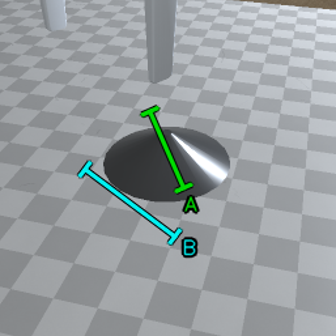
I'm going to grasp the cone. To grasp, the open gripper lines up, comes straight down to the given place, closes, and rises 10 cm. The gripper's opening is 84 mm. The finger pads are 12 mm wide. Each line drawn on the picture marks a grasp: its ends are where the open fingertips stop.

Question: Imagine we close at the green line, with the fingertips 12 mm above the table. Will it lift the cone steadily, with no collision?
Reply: No
